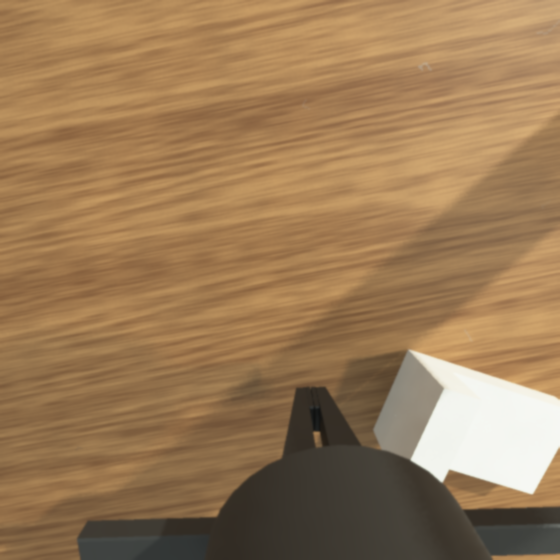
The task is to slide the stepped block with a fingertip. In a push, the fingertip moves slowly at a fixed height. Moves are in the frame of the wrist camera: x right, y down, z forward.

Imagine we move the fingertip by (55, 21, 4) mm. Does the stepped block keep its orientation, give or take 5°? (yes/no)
yes
